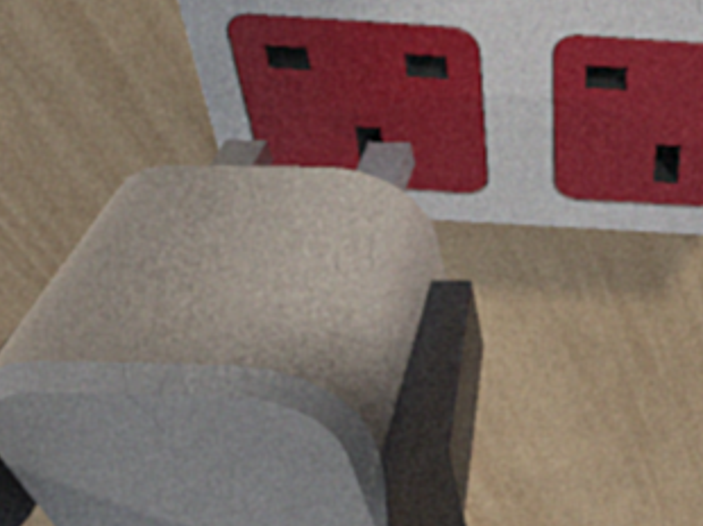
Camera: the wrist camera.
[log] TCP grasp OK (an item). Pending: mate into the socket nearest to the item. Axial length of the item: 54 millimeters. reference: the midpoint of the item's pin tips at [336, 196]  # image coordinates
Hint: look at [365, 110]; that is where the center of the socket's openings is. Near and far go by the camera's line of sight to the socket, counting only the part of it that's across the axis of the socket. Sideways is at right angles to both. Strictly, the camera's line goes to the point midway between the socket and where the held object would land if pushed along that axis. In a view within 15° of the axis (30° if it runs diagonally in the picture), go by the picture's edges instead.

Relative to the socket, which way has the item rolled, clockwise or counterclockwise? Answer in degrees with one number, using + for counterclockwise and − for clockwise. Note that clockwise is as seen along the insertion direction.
+4
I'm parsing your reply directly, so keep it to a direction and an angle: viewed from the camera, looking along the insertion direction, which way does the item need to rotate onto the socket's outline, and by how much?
clockwise 4°
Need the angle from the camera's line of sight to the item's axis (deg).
46 deg
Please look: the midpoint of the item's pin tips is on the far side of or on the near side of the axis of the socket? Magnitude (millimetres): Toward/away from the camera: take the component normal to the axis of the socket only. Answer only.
Far side, 7.3 mm
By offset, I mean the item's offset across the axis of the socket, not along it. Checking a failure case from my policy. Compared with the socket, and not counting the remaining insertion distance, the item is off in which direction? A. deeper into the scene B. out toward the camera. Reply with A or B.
A
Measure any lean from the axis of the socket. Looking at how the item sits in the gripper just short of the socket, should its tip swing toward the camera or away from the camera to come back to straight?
Its tip should swing 2° away from the camera.
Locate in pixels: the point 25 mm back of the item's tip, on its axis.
[282, 313]
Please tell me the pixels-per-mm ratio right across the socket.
6.3
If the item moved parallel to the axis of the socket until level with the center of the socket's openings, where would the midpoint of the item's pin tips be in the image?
[358, 144]
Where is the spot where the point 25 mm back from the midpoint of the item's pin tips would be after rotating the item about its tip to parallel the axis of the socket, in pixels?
[286, 310]
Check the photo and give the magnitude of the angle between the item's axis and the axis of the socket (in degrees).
2 deg
